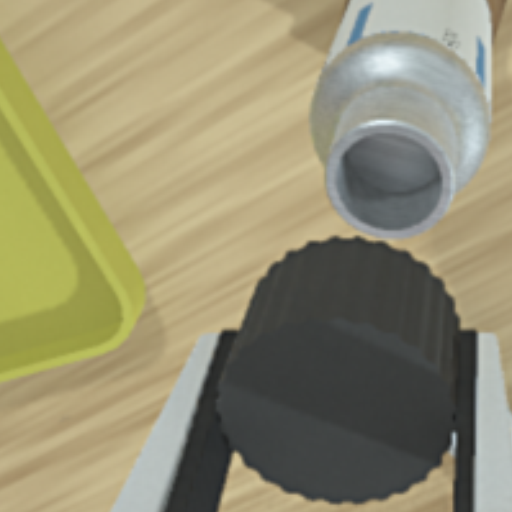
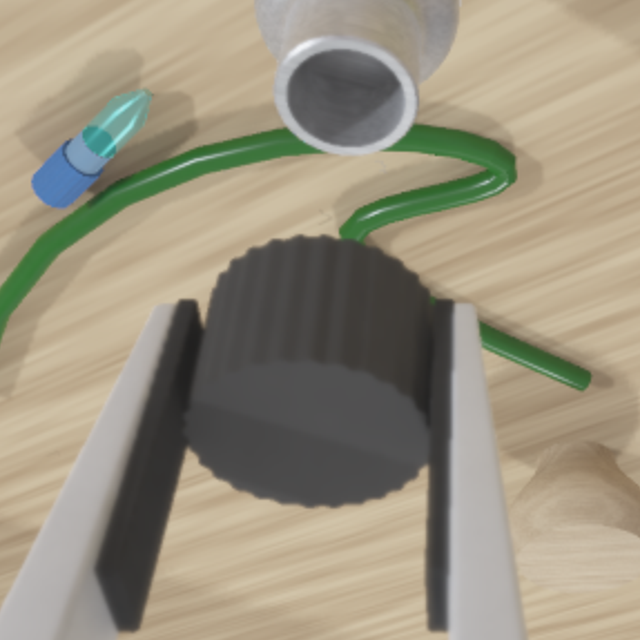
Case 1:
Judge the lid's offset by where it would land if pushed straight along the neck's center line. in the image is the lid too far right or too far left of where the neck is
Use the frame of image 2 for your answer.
too far right
